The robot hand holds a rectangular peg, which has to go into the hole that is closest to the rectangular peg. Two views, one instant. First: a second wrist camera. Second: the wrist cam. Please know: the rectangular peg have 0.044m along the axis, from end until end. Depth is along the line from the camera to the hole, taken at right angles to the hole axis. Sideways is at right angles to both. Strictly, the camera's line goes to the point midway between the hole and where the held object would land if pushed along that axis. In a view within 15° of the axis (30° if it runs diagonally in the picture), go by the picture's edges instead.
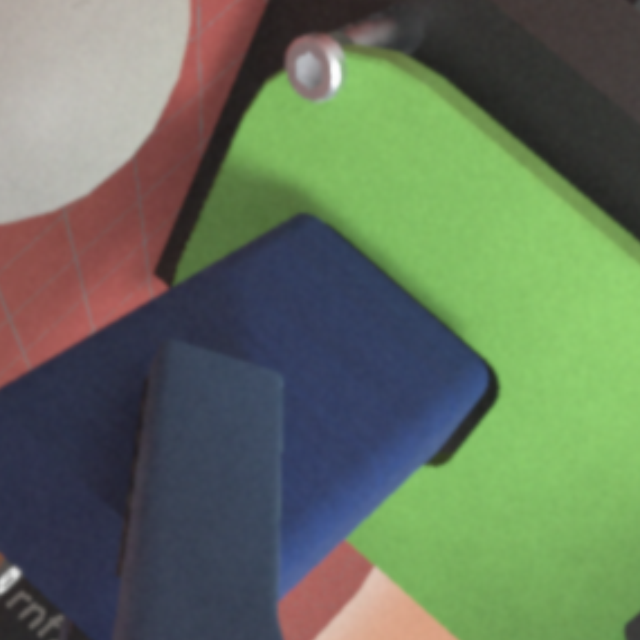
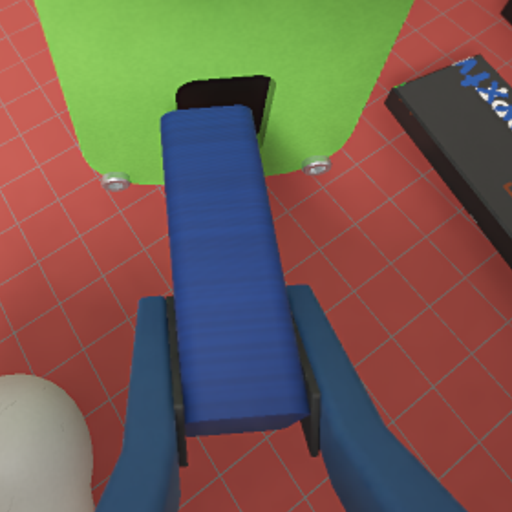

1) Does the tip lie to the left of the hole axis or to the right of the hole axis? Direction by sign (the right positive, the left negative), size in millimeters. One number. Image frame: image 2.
-4

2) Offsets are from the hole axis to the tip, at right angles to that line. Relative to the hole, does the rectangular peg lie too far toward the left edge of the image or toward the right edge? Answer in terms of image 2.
It lies too far toward the left edge.

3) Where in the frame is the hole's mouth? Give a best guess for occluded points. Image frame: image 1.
[374, 347]

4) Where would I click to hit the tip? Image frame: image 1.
[364, 338]

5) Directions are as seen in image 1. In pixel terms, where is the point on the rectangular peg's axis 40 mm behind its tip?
[108, 532]

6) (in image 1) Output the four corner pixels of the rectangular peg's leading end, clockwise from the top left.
[298, 200], [498, 373], [425, 466], [244, 306]

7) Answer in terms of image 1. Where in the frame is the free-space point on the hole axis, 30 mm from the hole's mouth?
[206, 478]

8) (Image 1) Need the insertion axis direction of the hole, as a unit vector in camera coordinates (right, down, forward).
[0.54, -0.50, 0.67]

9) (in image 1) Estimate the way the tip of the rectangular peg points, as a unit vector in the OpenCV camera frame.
[0.54, -0.50, 0.67]

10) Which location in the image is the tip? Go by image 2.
[204, 147]

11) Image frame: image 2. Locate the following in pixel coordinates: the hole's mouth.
[222, 121]

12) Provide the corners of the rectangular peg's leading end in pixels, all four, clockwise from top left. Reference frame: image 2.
[158, 111], [253, 104], [241, 176], [164, 182]

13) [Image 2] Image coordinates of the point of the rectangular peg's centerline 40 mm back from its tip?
[237, 395]

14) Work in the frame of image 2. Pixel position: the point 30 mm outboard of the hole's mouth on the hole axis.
[248, 286]

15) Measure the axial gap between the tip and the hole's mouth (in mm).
5 mm

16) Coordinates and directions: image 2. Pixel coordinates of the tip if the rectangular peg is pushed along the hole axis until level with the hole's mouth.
[201, 124]

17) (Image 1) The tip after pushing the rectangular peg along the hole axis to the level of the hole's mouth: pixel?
[387, 320]

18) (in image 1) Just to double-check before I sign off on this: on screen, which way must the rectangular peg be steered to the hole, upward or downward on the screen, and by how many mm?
Downward, 1 mm

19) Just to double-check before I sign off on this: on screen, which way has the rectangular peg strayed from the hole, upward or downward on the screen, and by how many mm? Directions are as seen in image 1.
Upward, 1 mm
